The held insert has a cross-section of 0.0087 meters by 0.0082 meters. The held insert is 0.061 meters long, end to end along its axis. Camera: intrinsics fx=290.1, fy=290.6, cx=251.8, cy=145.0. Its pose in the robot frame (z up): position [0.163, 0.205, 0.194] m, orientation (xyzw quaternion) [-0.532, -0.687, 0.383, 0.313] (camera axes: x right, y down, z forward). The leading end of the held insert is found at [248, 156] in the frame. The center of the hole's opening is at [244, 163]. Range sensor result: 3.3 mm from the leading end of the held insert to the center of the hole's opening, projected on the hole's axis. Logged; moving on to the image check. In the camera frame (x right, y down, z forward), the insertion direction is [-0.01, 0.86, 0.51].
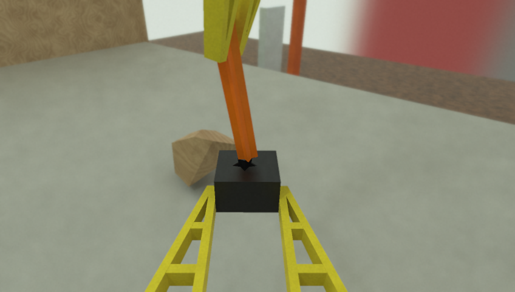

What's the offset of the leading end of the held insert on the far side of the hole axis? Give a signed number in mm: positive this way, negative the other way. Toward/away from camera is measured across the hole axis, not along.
+0.6
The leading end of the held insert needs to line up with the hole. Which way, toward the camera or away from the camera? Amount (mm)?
0.6 mm toward
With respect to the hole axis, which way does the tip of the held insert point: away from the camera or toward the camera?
Away
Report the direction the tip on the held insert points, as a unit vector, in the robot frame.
[-0.10, 0.15, -0.98]
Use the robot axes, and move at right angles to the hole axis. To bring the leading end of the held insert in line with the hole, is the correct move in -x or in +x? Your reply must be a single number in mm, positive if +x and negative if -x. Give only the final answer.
+1.0
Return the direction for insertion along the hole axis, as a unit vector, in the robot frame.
[0.00, 0.01, -1.00]
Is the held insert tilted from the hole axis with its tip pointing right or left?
Right
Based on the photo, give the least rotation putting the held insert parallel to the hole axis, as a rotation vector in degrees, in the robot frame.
[-8, -5, 0]
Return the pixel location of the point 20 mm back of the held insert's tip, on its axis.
[240, 116]
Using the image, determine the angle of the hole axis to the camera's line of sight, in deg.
56
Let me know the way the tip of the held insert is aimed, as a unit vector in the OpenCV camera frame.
[0.15, 0.82, 0.55]
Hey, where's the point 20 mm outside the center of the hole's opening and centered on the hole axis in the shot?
[244, 122]
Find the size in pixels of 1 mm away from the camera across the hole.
1.3
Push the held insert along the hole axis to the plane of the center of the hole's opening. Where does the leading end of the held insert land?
[248, 162]
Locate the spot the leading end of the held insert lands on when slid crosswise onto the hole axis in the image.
[244, 157]
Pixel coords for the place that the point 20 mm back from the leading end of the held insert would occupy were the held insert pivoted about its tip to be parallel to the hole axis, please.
[248, 114]
